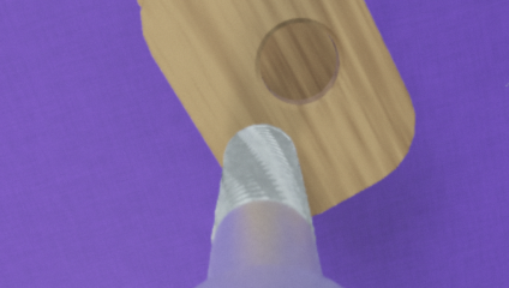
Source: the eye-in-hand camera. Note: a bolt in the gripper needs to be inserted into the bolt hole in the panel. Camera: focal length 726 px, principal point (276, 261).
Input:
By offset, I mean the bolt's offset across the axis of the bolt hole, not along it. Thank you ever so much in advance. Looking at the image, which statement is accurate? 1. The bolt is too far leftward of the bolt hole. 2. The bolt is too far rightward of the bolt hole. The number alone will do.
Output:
1
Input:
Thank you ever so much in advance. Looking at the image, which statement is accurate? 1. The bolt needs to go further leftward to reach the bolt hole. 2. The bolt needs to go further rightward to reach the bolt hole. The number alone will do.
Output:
2
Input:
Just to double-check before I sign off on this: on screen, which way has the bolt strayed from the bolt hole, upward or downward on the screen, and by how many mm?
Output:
Downward, 23 mm
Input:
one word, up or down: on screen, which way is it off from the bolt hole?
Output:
down
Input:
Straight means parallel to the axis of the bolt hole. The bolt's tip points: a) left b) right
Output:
b
